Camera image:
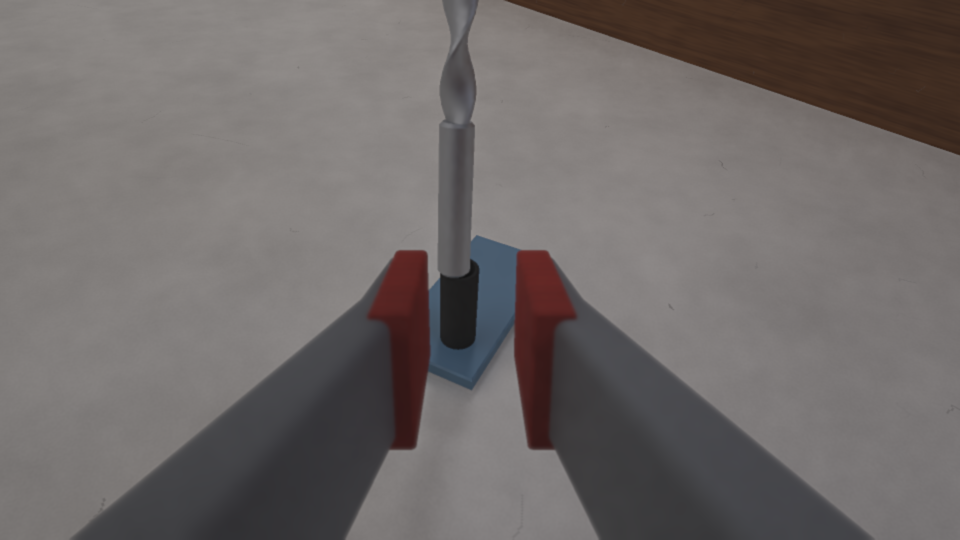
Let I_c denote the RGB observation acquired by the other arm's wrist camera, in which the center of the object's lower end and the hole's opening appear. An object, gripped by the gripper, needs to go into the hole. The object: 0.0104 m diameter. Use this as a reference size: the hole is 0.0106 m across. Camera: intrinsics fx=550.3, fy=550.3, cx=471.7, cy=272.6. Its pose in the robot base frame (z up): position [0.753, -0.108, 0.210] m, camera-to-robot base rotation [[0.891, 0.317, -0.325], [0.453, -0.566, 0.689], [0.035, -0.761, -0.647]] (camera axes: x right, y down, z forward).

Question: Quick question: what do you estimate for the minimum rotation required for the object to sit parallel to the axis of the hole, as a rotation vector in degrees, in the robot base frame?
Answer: [13, 6, 0]
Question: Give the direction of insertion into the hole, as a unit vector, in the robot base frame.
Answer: [0.00, 0.00, -1.00]
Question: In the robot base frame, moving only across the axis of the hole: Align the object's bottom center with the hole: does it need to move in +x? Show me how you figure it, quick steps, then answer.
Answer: Move right ≈ 2.0 mm, along [0.89, 0.46, 0.00]
Move away from the camera ≈ 8.1 mm, along [-0.46, 0.89, 0.00]
x: 2.0 × 0.89 + 8.1 × -0.46 = -1.9 mm
Final answer: no
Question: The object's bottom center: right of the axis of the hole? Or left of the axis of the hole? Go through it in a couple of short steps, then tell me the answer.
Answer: Bottom at (453, 271), hole at (459, 268)
Gap along the axis ≈ 5.1 mm
Pushed straight in, it lands at (453, 283)
Its miss has a component of 6.0 px left
Scale that way ≈ 3.0 px/mm
Offset = 6.0 / 3.0 = 2.0 mm
Final answer: left
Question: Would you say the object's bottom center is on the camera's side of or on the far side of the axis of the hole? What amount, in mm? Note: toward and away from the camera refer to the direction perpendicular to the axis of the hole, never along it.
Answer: 8.1 mm to the camera's side
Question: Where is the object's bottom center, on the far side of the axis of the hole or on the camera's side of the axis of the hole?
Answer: camera's side
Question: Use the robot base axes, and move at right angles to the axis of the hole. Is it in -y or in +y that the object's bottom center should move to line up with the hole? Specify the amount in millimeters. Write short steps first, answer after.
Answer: Move right ≈ 2.0 mm, along [0.89, 0.46, 0.00]
Move away from the camera ≈ 8.1 mm, along [-0.46, 0.89, 0.00]
y: 2.0 × 0.46 + 8.1 × 0.89 = 8.1 mm
Final answer: 8.1 mm +y
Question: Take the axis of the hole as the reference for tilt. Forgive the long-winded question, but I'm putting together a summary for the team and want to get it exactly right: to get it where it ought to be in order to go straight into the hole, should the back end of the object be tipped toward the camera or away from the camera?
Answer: Toward
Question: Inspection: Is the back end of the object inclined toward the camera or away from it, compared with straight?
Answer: The back end is inclined 15° away from the camera.
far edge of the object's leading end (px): (453, 266)
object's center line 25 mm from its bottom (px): (455, 197)
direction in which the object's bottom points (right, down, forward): [-0.04, 0.90, 0.44]
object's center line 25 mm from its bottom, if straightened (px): (454, 206)
